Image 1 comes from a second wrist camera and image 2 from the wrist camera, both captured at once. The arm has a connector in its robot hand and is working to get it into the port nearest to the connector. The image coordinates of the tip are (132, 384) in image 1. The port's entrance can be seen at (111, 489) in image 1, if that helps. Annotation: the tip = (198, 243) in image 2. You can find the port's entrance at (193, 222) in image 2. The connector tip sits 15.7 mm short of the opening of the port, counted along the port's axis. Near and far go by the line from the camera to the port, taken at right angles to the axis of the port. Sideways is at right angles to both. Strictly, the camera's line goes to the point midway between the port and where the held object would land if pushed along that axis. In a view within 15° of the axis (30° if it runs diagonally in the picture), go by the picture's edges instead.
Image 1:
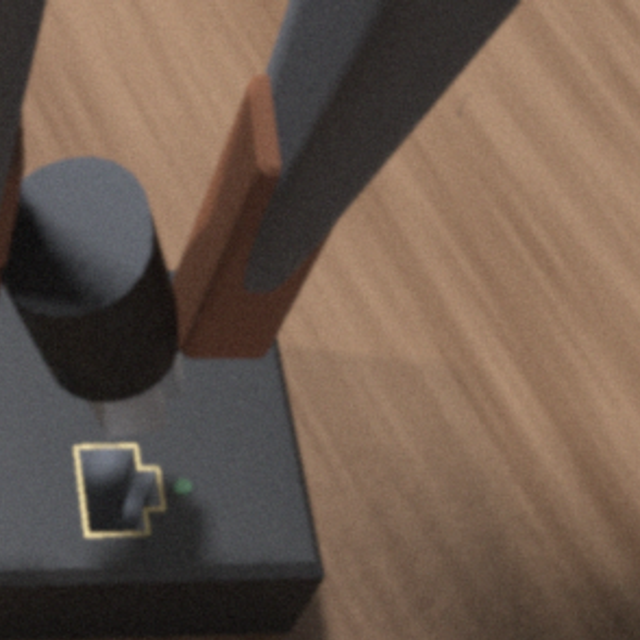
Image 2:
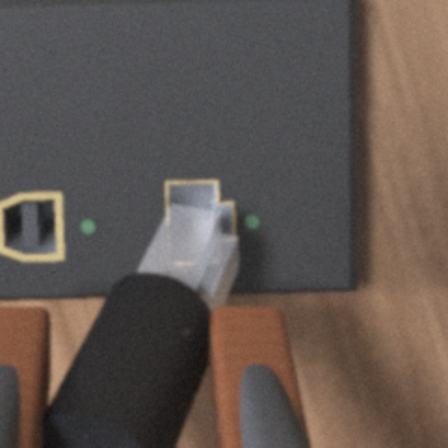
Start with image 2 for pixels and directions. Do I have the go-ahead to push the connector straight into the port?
Not yet. Tilt the connector's rear end 21° to the right and 12° toward the viewer, pivoting on its tip. Shift the connector 3.8 mm away from the viewer. Then guide it straight in.
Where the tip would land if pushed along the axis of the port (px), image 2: (192, 197)
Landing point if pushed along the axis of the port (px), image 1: (107, 462)
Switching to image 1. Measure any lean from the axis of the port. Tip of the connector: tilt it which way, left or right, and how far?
13° to the left
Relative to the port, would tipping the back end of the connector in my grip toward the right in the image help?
Yes
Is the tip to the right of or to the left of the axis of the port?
Left
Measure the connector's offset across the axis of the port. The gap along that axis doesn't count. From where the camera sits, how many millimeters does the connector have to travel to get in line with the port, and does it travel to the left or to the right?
1.4 mm, to the right
